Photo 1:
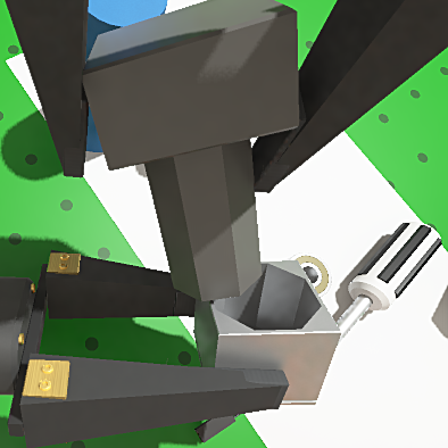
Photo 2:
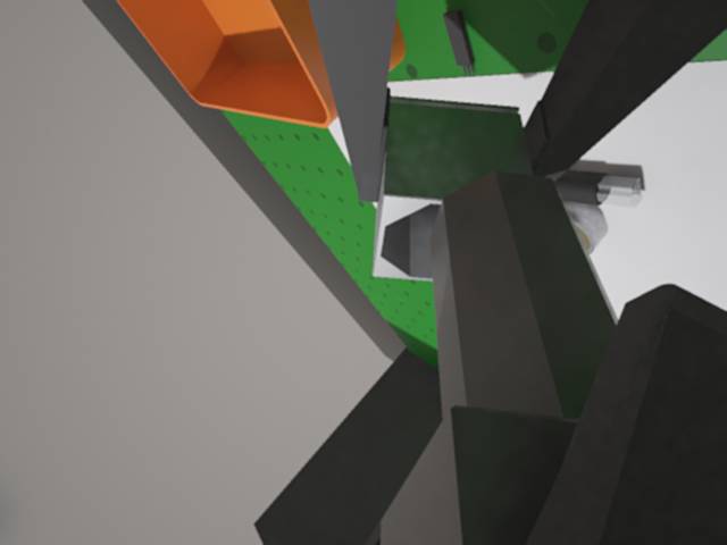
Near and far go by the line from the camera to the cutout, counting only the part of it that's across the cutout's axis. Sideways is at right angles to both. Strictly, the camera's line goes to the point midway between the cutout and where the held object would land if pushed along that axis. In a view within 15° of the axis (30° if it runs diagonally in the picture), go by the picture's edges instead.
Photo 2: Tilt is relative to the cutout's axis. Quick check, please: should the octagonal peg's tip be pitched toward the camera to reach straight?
Yes
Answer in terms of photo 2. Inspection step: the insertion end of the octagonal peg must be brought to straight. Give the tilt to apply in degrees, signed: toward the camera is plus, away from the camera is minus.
11°
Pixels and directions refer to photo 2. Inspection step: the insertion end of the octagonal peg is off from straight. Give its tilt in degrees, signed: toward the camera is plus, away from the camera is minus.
-11°
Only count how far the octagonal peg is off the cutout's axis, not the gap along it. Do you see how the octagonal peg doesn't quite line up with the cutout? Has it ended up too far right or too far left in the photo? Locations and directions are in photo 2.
It's ended up too far right.
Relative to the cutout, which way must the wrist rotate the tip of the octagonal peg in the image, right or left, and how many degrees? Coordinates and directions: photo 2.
Right, 3 degrees
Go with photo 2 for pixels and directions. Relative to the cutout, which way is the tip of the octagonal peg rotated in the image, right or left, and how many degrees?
Left, 3 degrees
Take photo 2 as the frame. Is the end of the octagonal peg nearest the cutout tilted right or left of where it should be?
left
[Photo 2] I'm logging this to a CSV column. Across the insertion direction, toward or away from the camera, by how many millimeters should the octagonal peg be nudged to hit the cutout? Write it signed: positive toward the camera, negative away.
-14
